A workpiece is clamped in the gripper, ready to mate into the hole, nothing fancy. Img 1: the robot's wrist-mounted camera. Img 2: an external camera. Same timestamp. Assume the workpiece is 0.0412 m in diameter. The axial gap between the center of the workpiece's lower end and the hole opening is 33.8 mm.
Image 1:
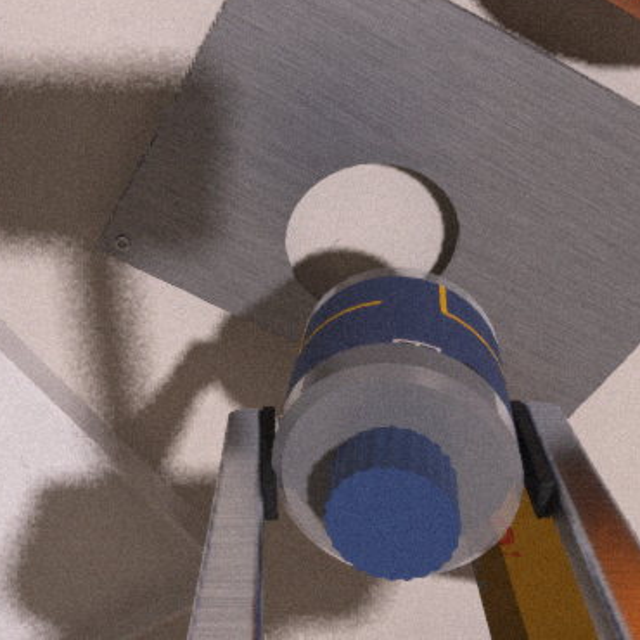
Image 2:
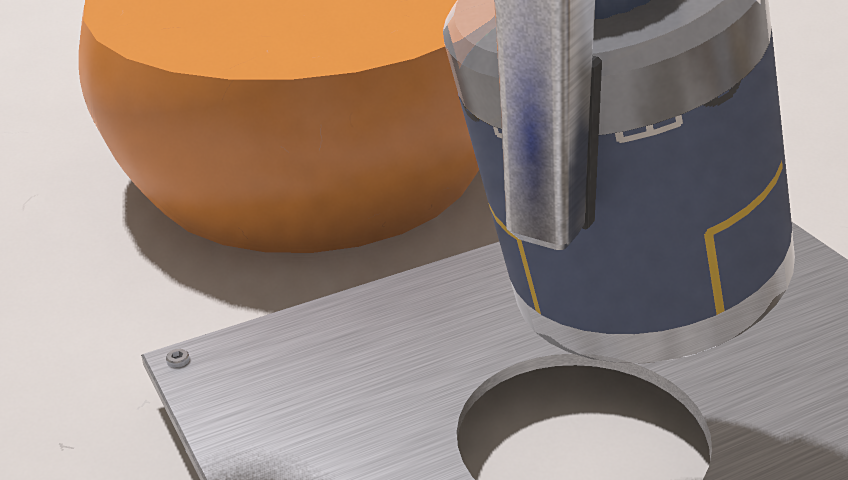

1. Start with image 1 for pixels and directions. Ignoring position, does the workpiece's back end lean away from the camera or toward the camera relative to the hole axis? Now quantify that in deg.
12° toward
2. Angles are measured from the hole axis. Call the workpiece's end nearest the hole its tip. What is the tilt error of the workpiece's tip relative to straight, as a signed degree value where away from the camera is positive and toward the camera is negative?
+12°
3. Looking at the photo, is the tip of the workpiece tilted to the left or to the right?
To the right.
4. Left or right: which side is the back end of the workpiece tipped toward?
Left
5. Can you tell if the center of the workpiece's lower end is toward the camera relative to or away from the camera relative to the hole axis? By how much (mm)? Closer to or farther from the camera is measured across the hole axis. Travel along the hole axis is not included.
9.2 mm away
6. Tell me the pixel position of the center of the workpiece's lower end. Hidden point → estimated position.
(397, 352)
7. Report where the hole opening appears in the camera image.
(371, 242)
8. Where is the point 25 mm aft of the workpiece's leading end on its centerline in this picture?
(395, 410)
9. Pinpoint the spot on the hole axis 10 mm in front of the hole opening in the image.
(376, 262)
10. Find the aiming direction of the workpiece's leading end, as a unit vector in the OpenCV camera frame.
[0.24, -0.31, 0.92]
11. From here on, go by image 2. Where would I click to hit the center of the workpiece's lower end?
(652, 277)
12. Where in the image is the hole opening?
(582, 433)
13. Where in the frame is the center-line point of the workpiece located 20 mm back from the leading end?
(631, 168)
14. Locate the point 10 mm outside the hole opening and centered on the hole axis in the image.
(585, 387)
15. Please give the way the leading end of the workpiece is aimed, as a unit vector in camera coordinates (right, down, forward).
[0.25, 0.79, 0.56]
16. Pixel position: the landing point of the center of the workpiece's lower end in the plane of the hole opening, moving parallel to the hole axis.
(637, 444)
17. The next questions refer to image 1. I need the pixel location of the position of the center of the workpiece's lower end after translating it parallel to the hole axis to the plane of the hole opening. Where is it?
(379, 273)
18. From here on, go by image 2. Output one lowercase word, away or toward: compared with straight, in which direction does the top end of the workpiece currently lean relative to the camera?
toward
